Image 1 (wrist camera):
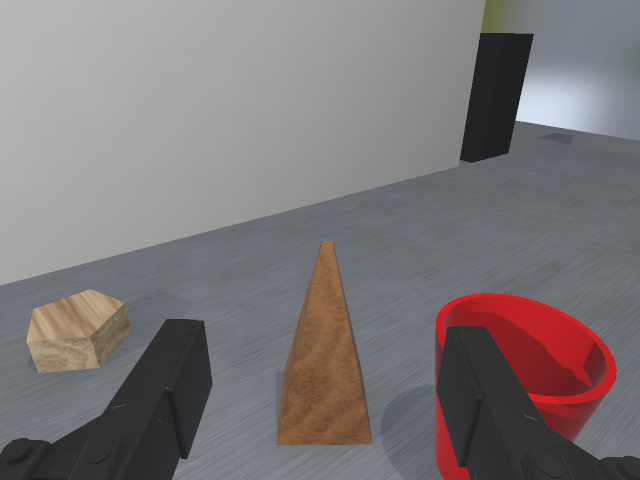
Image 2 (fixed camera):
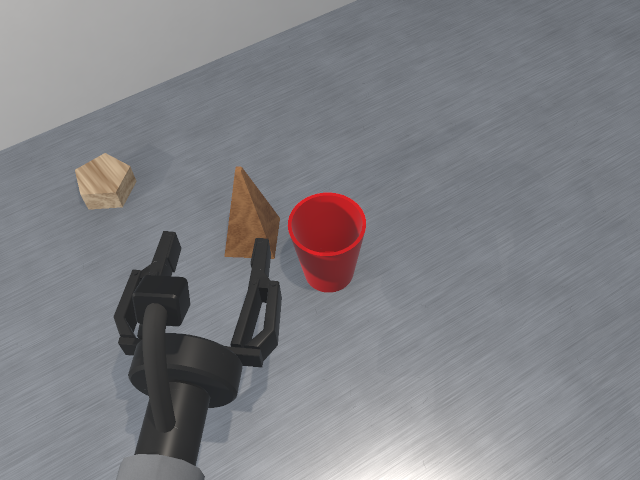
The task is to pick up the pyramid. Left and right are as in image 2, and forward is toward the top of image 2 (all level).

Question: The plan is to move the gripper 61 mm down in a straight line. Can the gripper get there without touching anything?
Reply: Yes
